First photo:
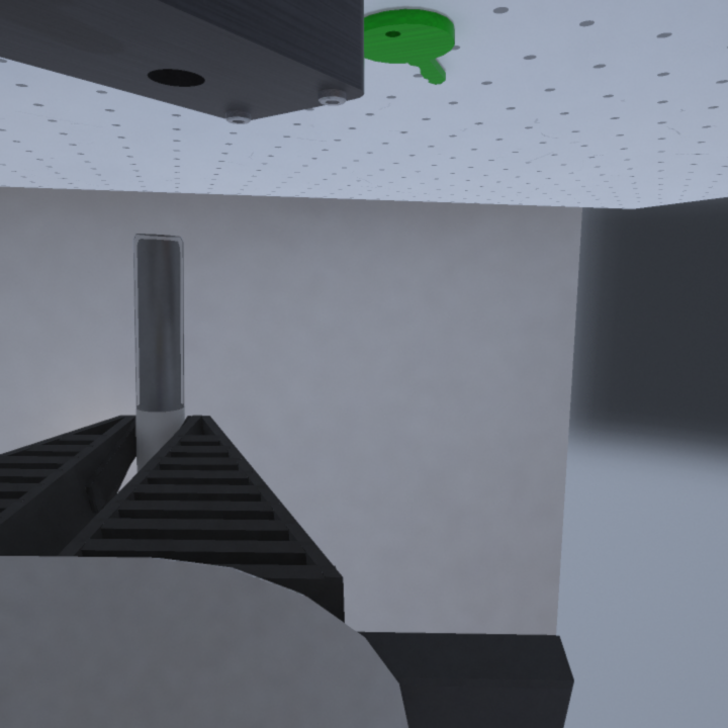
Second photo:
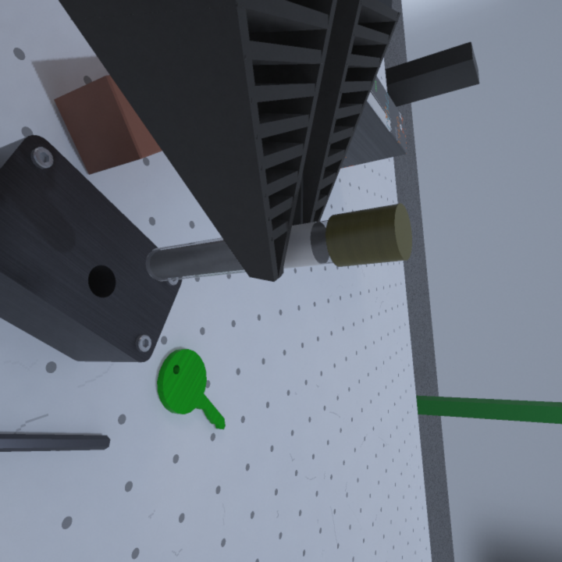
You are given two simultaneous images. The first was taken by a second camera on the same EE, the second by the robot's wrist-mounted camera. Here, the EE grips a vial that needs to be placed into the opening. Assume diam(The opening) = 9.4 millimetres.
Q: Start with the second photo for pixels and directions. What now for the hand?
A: Swing the vial's back end 3 degrees away from the camera, pivoting on its leading end. Shift the vial 2.5 mm down in the image and 4.2 mm away from the camera. Then guide it straight in.
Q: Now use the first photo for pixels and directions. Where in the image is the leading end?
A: (158, 235)
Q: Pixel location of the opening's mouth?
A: (176, 78)
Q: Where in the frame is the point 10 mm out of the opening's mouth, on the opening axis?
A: (180, 140)
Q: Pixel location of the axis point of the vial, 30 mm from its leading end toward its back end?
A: (160, 405)
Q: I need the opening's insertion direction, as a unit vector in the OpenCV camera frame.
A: [0.00, -0.99, -0.17]
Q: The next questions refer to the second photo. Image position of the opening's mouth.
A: (102, 281)
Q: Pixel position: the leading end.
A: (157, 264)
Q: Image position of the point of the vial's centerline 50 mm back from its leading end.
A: (343, 239)
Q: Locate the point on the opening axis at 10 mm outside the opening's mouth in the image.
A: (126, 278)
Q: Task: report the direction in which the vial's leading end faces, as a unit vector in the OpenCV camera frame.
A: [-0.84, 0.07, 0.53]
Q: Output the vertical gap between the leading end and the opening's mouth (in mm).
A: 26.2 mm
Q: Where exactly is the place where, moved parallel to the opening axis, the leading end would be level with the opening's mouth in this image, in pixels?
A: (88, 274)
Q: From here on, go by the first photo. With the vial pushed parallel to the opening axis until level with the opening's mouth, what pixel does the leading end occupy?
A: (148, 71)
